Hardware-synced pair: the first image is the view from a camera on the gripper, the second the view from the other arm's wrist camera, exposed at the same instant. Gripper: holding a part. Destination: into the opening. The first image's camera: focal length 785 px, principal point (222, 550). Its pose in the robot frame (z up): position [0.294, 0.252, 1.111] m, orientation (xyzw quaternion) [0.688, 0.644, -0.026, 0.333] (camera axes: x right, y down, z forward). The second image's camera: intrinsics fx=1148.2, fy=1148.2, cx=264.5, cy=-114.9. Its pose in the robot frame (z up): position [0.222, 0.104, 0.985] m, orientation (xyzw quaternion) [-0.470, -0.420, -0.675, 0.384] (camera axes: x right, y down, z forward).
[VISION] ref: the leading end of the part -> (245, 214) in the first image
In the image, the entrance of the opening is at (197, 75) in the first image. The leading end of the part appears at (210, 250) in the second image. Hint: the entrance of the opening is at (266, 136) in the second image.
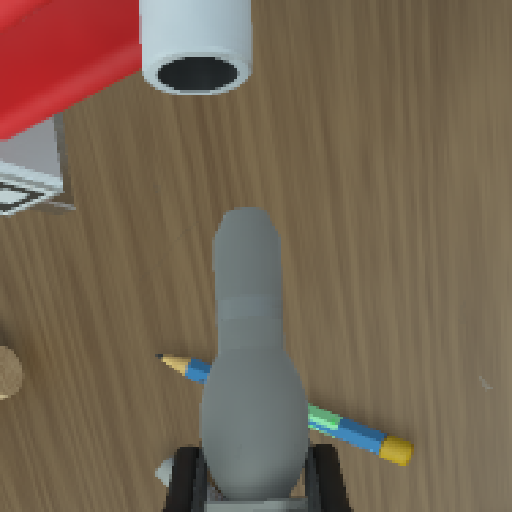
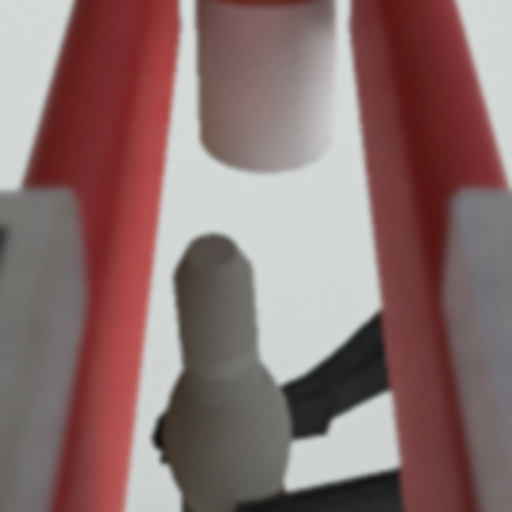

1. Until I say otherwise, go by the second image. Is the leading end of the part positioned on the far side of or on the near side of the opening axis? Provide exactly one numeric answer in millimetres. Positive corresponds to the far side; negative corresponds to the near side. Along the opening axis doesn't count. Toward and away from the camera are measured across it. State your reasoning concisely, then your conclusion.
The second image: tip at (210, 250), opening at (266, 136)
The first image: tip at (245, 214), opening at (197, 75)
Let g be the gap along the axis, d the offset away from the second image's camera, and s the offset to the right in the second image
s ≈ -5.9 mm
In the second image it looks 11.6 mm out along the axis: 0.84 g - 0.55 d - 0.02 s = 11.6
In the first image it looks 5.5 mm across the axis (right is positive): 0.81 d - 0.58 s = 5.5
Solving: g = 15.3 mm, d = 2.6 mm
=> 2.6
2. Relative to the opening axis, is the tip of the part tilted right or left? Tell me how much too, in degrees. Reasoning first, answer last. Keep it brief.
Tip at (210, 250)
30 mm back along its center line: (229, 455)
If it were straight, that would be at (217, 466)
The difference has a component of 12.0 px right
At about 8.74 px/mm, that's 12.0 / 8.74 = 1.4 mm
Its rear end leans asin(1.4 / 30) = 3° that way, so its tip points left
=> Left, 3°
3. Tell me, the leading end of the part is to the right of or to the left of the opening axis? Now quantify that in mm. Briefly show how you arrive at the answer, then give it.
Tip at (210, 250), opening at (266, 136)
Gap along the axis ≈ 15.4 mm
Pushed straight in, it lands at (207, 123)
Its miss has a component of 59.6 px left
Scale that way ≈ 10.11 px/mm
Offset = 59.6 / 10.11 = 5.9 mm
=> Left, 5.9 mm
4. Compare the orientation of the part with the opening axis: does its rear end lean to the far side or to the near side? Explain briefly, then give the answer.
Tip at (210, 250)
30 mm back along its center line: (229, 455)
If it were straight, that would be at (217, 466)
The difference has a component of 10.4 px to the far side
At about 7.19 px/mm, that's 10.4 / 7.19 = 1.4 mm
Its rear end leans asin(1.4 / 30) = 3° that way, so its tip points to the near side
=> Far side
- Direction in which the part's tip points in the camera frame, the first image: [-0.05, -0.99, -0.10]
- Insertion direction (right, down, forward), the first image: [-0.03, -0.99, -0.17]
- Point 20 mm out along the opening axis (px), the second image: (268, 301)
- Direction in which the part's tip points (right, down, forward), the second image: [-0.05, -0.91, -0.40]
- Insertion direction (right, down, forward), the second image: [-0.01, -0.93, -0.36]
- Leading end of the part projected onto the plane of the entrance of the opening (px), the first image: (241, 85)
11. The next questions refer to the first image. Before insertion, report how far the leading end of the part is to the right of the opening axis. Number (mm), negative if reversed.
5.4
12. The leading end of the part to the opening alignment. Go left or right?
Left
